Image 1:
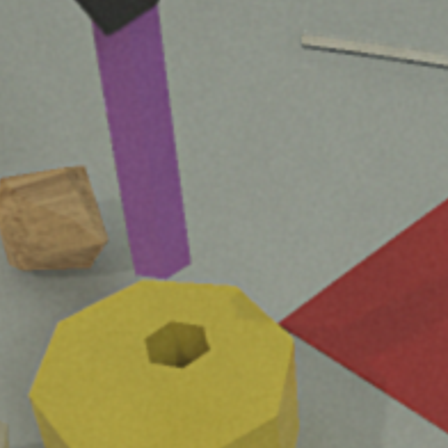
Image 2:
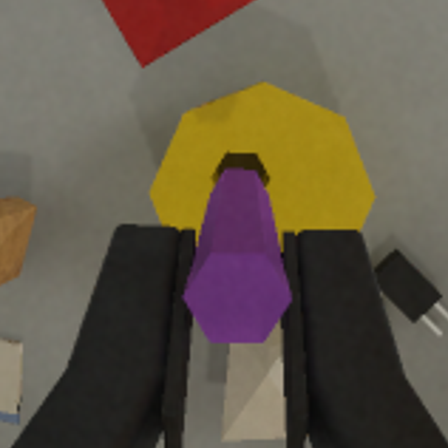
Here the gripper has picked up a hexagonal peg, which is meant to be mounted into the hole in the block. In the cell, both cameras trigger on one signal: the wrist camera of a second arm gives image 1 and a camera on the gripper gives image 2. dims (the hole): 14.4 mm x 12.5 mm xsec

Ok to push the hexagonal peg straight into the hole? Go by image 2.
Yes. It's lined up and straight, so slide it straight in.
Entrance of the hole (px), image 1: (177, 344)
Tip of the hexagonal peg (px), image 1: (160, 258)
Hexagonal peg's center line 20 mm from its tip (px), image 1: (147, 174)
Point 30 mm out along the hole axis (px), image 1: (158, 230)
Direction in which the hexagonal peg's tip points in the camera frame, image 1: [0.02, 0.63, 0.78]
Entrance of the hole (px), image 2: (240, 178)
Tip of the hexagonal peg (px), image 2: (239, 194)
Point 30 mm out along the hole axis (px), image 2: (239, 197)
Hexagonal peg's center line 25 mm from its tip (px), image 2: (239, 214)
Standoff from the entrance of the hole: 22.9 mm
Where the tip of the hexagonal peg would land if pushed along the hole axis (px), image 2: (240, 180)
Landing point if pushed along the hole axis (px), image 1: (174, 344)
